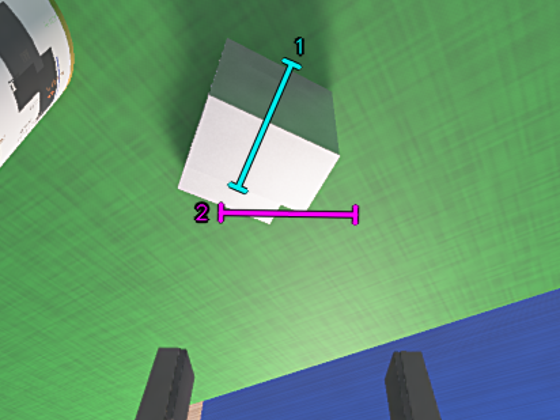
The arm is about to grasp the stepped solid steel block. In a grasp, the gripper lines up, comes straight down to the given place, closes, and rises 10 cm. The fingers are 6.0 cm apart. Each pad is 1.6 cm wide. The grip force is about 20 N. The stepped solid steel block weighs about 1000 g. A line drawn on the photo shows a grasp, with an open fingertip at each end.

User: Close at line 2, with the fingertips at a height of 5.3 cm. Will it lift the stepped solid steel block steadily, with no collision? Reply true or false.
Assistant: false
